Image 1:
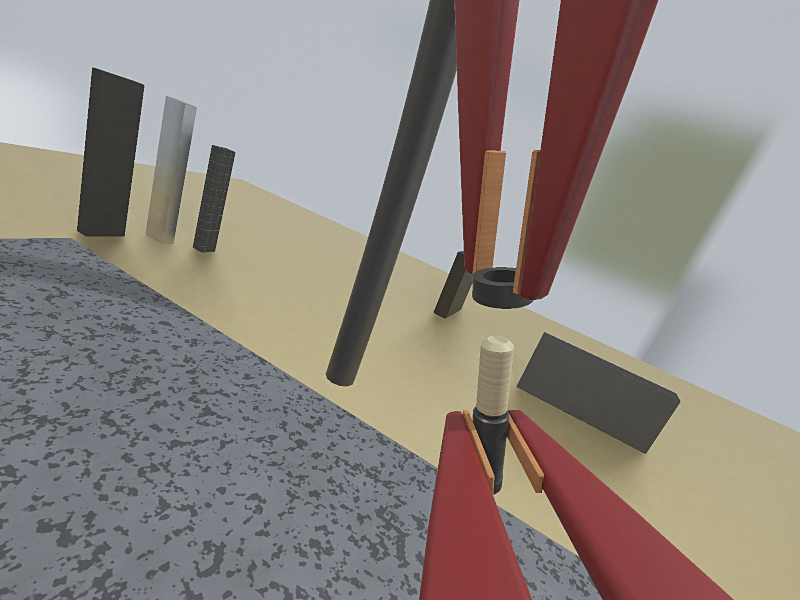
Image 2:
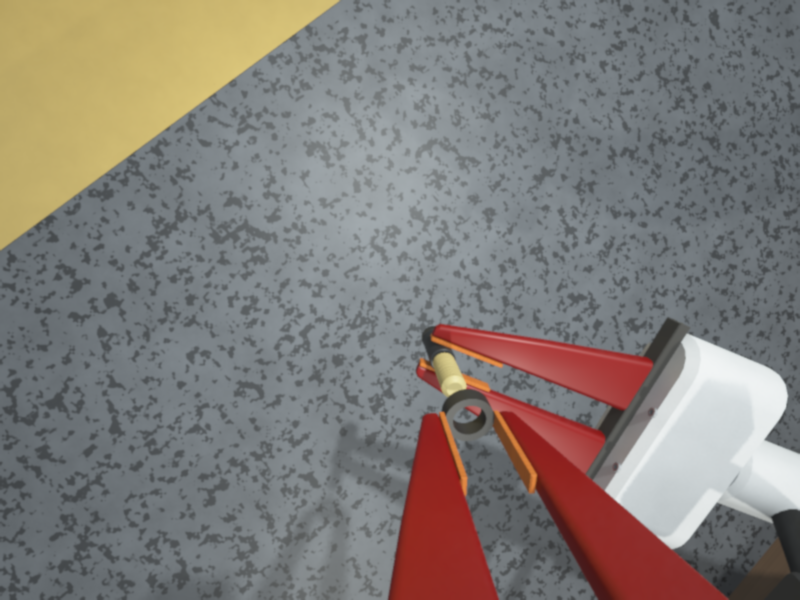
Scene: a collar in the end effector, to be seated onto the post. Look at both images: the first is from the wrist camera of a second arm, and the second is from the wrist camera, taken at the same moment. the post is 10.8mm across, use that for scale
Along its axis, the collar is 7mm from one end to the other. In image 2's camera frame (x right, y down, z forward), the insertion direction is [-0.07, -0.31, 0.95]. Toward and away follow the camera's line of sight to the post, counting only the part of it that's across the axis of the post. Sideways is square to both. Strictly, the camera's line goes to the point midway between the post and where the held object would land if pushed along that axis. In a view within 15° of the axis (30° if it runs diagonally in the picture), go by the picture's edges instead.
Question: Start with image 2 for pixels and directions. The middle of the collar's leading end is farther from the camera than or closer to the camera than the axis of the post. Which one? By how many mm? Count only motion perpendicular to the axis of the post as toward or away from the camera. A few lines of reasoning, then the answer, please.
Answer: Image 2: leading end at [465, 409], post at [454, 389]
Image 1: leading end at [502, 297], post at [497, 339]
Let g be the gap along the axis, d the offset away from image 2's camera, and s the offset to the right in image 2
s ≈ 0.8 mm
In image 2 it looks 8.6 mm out along the axis: 0.52 g + 0.85 d = 8.6
In image 1 it looks 13.4 mm out along the axis: 0.91 g - 0.36 d - 0.19 s = 13.4
Solving: g = 15.2 mm, d = 0.8 mm
So: Farther, 0.8 mm
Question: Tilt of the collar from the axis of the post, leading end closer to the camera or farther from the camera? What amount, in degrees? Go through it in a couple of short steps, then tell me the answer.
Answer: If it were straight, the collar would be seen about 34° from end-on
It's seen about 37° from end-on
Its tail end leans 37 - 34 = 3° farther from the camera, so its leading end points closer to the camera
So: Closer, 3°
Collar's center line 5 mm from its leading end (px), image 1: [503, 282]
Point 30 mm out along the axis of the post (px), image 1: [505, 251]
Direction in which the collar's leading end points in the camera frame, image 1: [0.05, 0.92, 0.38]
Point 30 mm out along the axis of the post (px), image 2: [472, 430]
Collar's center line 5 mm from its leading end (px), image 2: [468, 416]
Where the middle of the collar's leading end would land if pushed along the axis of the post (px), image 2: [457, 390]
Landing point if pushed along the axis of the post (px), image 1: [498, 340]
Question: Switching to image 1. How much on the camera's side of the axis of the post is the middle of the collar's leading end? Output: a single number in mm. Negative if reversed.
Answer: 1.0
